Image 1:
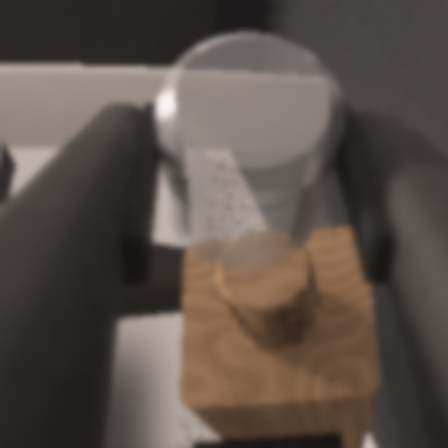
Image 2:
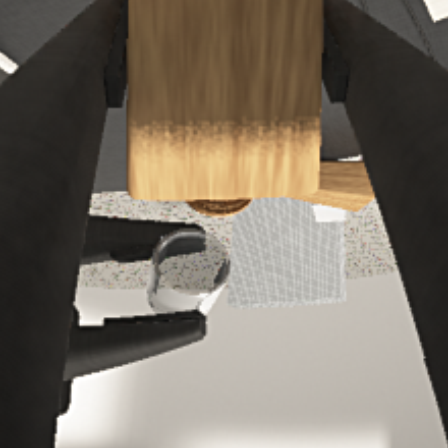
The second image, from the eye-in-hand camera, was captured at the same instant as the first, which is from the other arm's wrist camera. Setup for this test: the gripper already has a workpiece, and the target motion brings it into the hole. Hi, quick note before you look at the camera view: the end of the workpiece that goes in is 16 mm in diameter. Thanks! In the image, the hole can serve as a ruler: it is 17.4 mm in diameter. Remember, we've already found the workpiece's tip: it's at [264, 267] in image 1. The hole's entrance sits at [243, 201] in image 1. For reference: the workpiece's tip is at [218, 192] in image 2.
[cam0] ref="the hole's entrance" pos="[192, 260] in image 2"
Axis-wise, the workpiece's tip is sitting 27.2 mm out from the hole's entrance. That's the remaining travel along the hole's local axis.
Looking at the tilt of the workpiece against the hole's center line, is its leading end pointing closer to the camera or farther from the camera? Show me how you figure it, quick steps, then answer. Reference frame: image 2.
Leading end at [218, 192]
30 mm back along its center line: [220, 79]
If it were straight, that would be at [250, 101]
The difference has a component of 15.5 px farther from the camera
At about 3.92 px/mm, that's 15.5 / 3.92 = 4.0 mm
Its tail end leans asin(4.0 / 30) = 8° that way, so its leading end points closer to the camera
Final answer: closer

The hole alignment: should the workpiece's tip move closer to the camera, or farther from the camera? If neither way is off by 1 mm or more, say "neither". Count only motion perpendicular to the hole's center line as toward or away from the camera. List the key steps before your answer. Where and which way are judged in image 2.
Image 2: leading end at [218, 192], hole at [192, 260]
Image 1: leading end at [264, 267], hole at [243, 201]
Let g be the gap along the axis, d the offset away from image 2's camera, and s the offset to the right in image 2
s ≈ 0.1 mm
In image 2 it looks 16.2 mm out along the axis: 0.44 g + 0.9 d = 16.2
In image 1 it looks 10.4 mm out along the axis: 0.45 g - 0.36 d - 0.82 s = 10.4
Solving: g = 27.1 mm, d = 4.8 mm
Final answer: closer

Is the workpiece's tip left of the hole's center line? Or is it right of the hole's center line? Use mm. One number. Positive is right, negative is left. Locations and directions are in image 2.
0.1

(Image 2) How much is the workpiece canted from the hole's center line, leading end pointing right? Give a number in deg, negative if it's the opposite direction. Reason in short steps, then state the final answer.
Leading end at [218, 192]
30 mm back along its center line: [220, 79]
If it were straight, that would be at [250, 101]
The difference has a component of 36.6 px left
At about 5.58 px/mm, that's 36.6 / 5.58 = 6.6 mm
Its tail end leans asin(6.6 / 30) = 13° that way, so its leading end points right
Final answer: 13
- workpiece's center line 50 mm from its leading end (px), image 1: [295, 387]
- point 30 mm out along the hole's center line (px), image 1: [235, 282]
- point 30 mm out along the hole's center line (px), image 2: [214, 202]
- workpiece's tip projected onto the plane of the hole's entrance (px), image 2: [198, 246]
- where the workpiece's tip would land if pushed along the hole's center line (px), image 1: [277, 190]

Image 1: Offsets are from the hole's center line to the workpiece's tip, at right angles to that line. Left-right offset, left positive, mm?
-4.2 mm

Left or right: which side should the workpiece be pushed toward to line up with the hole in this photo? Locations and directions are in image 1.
left
